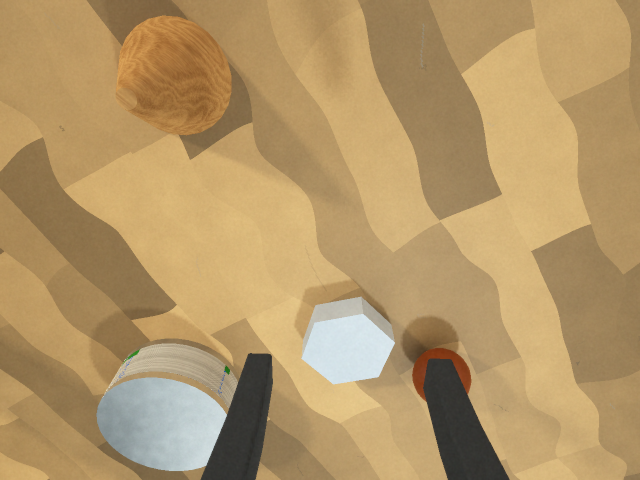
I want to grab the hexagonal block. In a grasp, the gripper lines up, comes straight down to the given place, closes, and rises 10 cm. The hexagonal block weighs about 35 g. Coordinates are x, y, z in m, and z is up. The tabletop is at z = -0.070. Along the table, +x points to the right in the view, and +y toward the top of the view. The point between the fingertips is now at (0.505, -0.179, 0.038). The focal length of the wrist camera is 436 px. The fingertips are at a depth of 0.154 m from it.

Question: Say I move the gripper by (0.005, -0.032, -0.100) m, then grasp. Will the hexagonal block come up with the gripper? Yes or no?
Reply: No

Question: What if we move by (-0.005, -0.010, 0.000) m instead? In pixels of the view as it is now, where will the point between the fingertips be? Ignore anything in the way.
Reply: (334, 391)

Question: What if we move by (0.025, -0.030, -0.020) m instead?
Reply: (404, 392)

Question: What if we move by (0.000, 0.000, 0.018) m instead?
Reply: (349, 413)

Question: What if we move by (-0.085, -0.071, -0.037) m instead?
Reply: (173, 421)

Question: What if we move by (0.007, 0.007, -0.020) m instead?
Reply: (366, 322)

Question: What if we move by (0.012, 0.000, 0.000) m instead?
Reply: (383, 372)
